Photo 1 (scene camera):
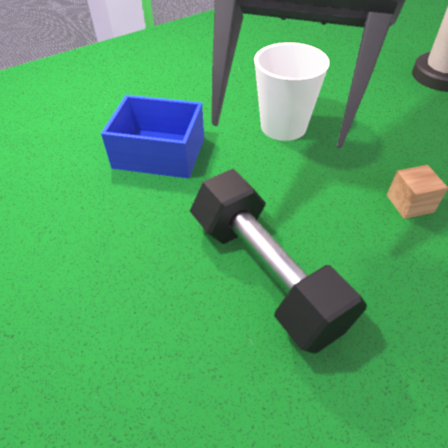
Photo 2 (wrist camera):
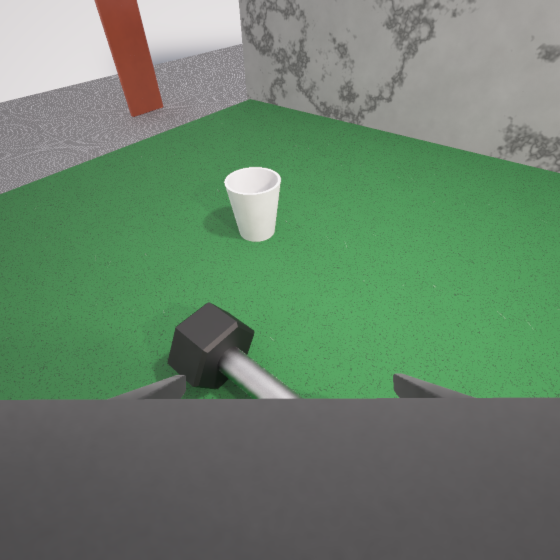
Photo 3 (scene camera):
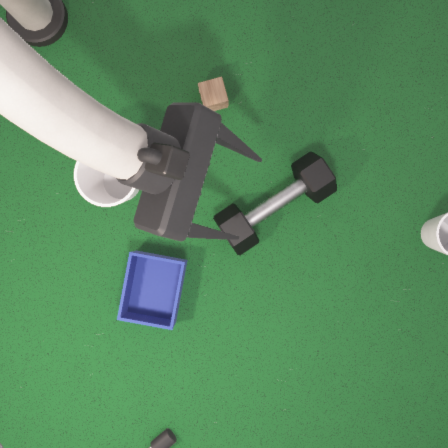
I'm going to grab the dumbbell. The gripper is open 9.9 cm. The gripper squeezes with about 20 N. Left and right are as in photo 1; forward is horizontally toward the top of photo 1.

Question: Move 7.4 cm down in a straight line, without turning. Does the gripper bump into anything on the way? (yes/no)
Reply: yes
